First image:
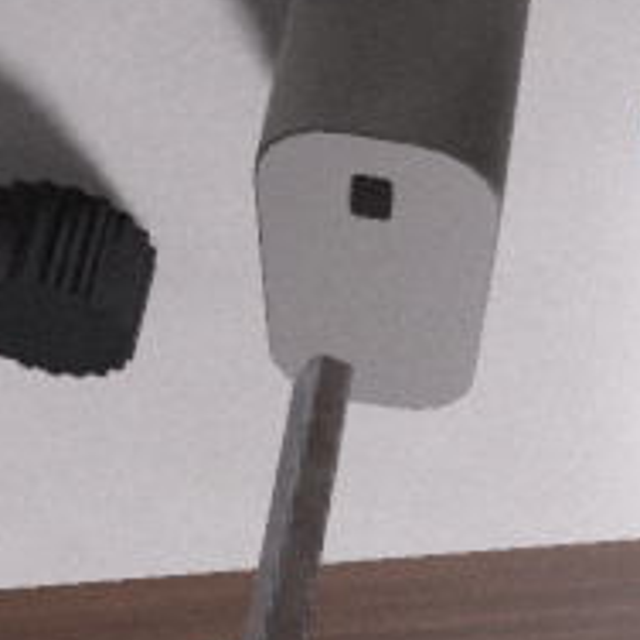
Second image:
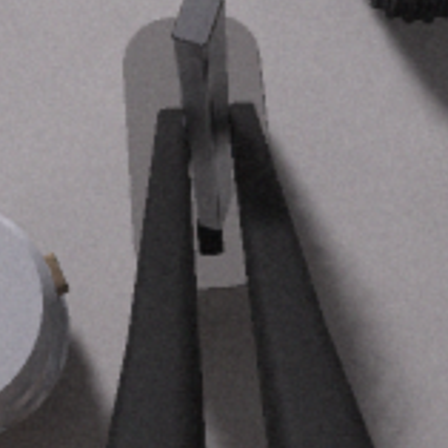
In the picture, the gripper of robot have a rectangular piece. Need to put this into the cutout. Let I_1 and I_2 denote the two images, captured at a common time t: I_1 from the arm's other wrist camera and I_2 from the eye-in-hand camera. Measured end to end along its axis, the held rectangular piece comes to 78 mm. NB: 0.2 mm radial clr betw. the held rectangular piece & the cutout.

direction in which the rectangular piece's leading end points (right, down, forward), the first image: [0.10, -0.92, 0.39]
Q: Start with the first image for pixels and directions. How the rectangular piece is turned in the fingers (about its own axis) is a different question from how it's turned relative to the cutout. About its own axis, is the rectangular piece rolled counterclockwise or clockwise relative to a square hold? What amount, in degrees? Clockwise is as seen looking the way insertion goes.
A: clockwise, 23 degrees
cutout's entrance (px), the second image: [210, 235]
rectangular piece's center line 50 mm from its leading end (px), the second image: [205, 104]
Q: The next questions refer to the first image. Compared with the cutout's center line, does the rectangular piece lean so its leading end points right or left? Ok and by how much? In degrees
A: 0 degrees
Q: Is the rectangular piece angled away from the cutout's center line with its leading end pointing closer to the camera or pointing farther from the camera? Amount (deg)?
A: 0 degrees
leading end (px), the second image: [215, 208]
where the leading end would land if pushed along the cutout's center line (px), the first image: [358, 186]
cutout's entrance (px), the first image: [371, 197]
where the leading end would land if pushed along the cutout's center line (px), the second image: [218, 243]
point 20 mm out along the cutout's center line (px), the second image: [206, 206]
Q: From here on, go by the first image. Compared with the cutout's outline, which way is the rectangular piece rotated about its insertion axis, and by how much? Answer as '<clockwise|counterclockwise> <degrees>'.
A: clockwise 23
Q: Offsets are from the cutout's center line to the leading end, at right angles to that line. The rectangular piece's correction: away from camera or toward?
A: Away from the camera.
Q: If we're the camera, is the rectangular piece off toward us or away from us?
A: toward us
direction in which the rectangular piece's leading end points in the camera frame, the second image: [0.13, 0.41, 0.90]
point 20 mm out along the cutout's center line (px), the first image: [344, 349]
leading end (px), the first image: [324, 372]
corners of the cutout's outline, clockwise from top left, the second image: [195, 217], [220, 215], [224, 254], [198, 256]
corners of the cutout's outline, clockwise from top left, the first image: [349, 172], [393, 179], [391, 222], [349, 215]
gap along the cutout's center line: 24.1 mm
